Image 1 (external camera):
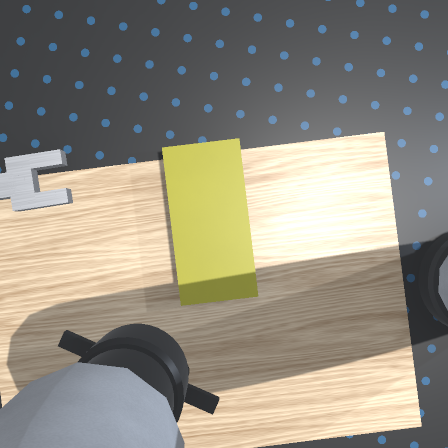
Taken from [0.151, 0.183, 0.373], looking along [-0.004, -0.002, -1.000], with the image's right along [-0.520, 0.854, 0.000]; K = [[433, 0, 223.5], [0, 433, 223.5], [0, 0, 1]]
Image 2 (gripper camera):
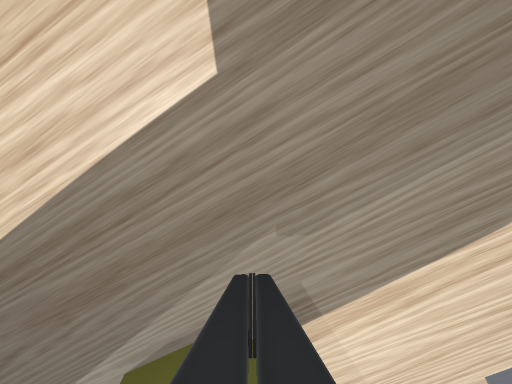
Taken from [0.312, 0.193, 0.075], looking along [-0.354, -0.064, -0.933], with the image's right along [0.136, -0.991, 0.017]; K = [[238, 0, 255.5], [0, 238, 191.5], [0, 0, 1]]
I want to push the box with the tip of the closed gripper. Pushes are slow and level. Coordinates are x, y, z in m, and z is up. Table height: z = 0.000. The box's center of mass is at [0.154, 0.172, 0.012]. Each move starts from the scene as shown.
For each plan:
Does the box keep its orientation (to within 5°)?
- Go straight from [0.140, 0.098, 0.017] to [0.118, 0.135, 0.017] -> No.
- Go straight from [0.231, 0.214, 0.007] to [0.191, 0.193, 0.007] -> Yes.
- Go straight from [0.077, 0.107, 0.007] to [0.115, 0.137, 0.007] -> Yes.
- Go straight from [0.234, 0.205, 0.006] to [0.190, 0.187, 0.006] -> Yes.
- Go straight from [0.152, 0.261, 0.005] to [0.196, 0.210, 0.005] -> No.
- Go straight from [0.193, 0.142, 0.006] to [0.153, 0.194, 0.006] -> No.
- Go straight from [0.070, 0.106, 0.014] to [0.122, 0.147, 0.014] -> Yes.
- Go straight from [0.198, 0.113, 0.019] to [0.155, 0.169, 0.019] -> Yes.
